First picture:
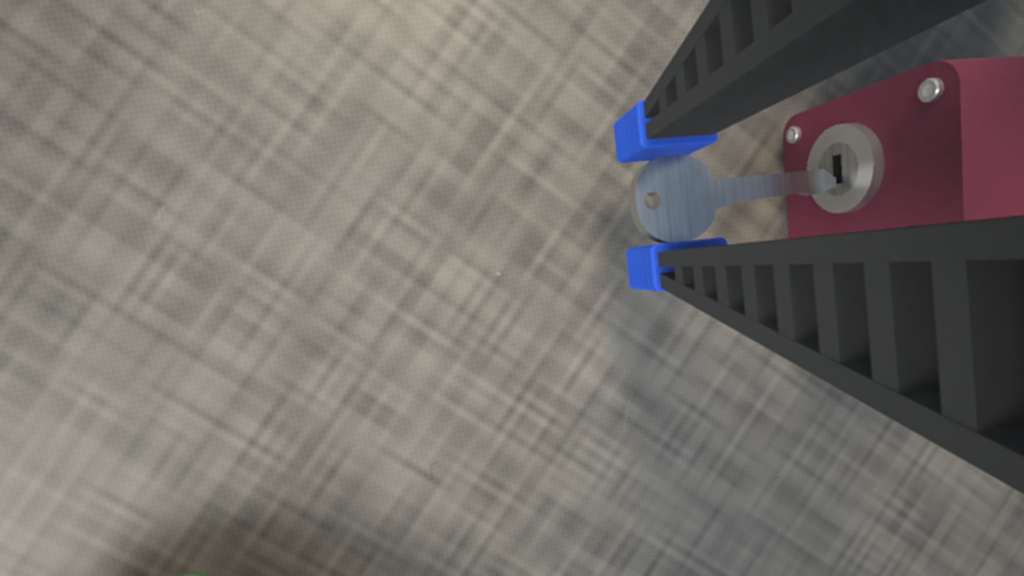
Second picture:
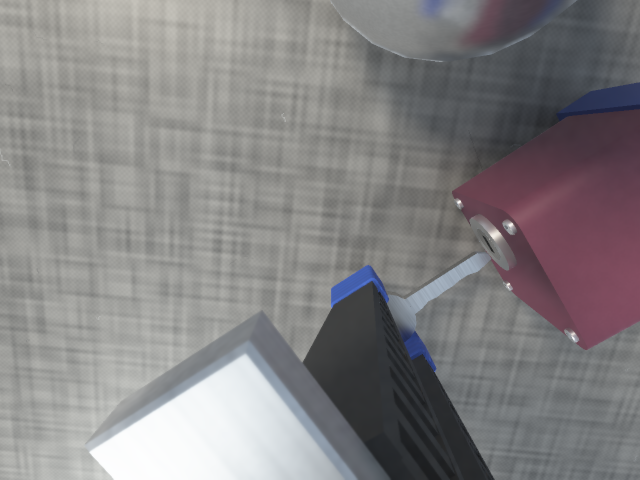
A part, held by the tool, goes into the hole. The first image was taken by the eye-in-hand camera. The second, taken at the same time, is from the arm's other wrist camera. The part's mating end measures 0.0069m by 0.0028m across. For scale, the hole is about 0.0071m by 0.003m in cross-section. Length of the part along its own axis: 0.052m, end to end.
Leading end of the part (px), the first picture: (831, 183)
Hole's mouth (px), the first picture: (837, 169)
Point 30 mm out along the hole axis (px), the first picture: (723, 179)
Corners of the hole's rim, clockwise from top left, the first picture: (832, 155), (841, 153), (842, 183), (833, 184)
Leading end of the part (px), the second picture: (488, 255)
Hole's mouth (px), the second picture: (488, 244)
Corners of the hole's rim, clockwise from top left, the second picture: (481, 234), (485, 237), (495, 253), (491, 251)
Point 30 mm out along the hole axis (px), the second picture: (413, 290)
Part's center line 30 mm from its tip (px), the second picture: (414, 302)
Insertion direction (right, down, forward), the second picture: [0.83, -0.55, -0.14]
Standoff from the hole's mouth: 2.1 mm
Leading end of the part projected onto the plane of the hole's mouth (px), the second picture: (493, 252)
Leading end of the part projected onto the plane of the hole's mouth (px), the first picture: (839, 182)
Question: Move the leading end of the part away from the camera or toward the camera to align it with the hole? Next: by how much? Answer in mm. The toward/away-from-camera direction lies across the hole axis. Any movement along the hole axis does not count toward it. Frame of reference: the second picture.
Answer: Toward, 1.1 mm
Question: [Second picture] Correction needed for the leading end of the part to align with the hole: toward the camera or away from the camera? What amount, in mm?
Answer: Toward, 1.1 mm
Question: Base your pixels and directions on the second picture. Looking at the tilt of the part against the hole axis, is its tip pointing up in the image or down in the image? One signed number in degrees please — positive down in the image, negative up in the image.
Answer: -1.1
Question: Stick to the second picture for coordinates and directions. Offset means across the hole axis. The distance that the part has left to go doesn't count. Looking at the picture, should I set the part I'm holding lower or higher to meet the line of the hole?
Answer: higher
